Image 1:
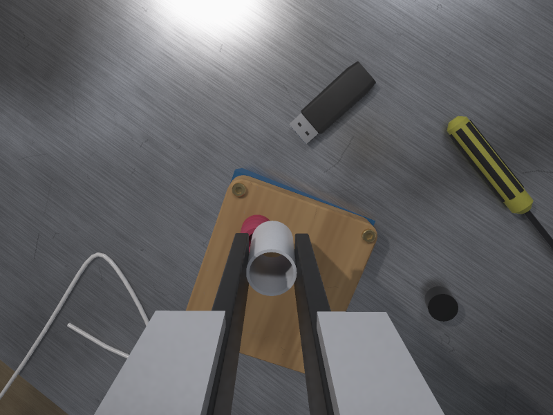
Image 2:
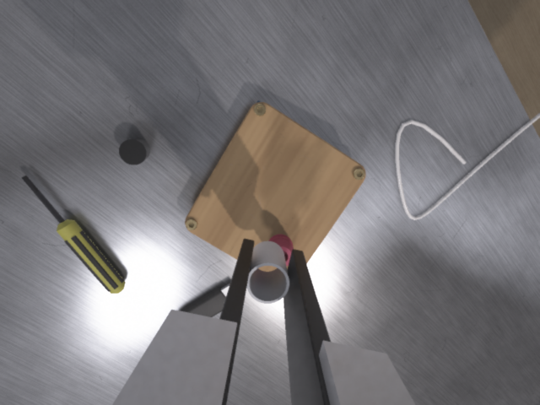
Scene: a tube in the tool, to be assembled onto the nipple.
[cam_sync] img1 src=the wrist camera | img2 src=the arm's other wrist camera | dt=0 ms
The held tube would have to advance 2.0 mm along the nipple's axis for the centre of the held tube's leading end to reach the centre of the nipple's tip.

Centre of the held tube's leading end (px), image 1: [272, 240]
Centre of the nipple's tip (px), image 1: [255, 241]
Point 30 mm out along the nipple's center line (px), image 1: [252, 264]
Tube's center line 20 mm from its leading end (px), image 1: [271, 256]
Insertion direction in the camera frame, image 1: [-0.01, -0.22, 0.98]
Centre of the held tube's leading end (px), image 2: [267, 257]
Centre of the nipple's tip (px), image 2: [281, 257]
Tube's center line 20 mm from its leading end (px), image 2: [267, 270]
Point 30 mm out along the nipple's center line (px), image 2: [283, 280]
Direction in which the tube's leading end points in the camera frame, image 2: [-0.01, -0.14, 0.99]
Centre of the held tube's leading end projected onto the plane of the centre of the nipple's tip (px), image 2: [267, 256]
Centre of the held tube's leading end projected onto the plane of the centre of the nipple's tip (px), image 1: [272, 239]
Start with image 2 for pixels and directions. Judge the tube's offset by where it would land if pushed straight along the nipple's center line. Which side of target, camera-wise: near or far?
Near.
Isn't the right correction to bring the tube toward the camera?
No
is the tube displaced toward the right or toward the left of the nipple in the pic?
toward the left
